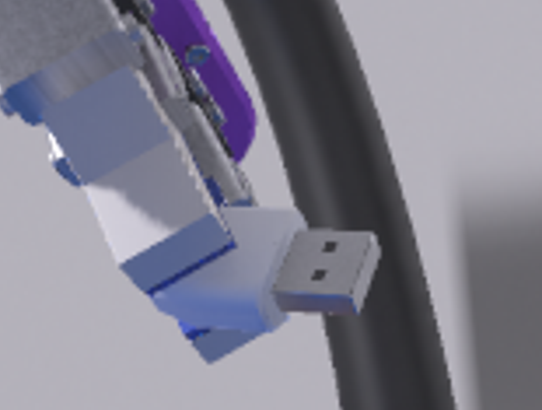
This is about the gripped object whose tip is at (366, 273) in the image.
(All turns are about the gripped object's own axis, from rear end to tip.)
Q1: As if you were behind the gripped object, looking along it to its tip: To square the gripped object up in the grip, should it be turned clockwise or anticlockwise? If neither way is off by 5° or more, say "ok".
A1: Clockwise
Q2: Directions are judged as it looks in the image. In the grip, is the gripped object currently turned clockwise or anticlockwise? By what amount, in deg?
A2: 11° clockwise
